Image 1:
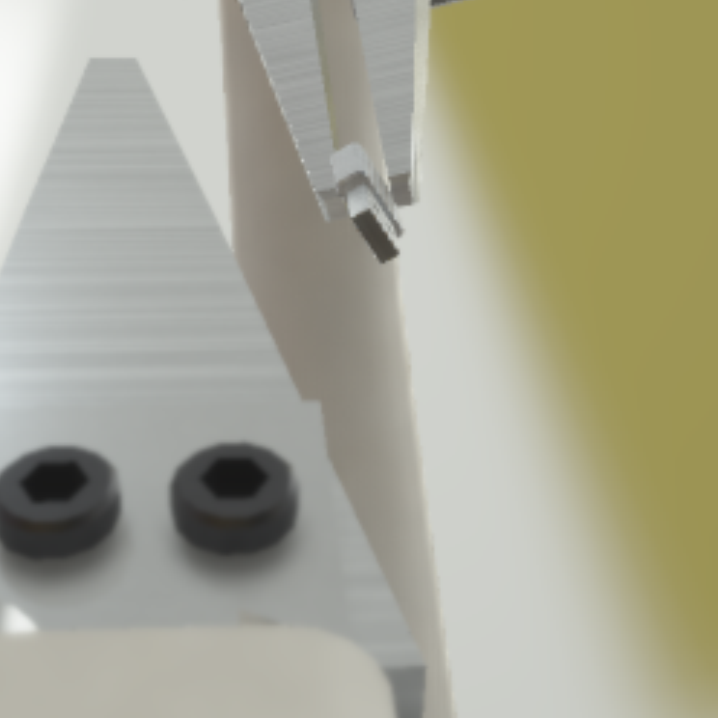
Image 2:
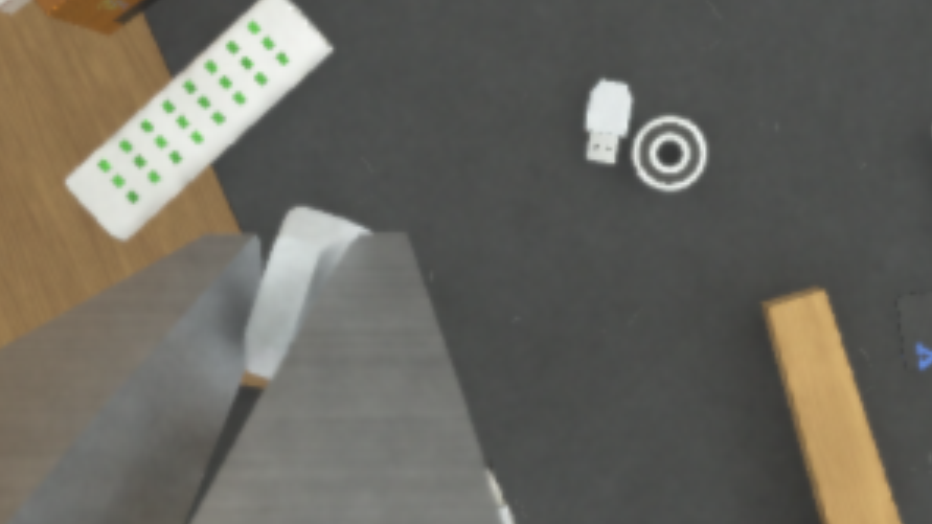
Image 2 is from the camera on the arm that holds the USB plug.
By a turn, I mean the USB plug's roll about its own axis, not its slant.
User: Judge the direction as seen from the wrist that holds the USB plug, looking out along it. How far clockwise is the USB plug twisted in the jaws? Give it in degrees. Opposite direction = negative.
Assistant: 18.0
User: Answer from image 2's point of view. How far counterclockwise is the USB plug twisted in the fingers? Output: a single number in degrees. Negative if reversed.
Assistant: -18.0
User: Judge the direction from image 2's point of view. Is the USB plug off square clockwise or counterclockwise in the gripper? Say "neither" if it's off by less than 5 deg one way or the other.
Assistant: Clockwise
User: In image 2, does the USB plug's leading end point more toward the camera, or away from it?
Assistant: Away
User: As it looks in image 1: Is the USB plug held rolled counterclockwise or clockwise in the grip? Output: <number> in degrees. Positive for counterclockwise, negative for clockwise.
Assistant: 18.0
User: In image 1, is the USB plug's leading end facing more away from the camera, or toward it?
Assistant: Toward
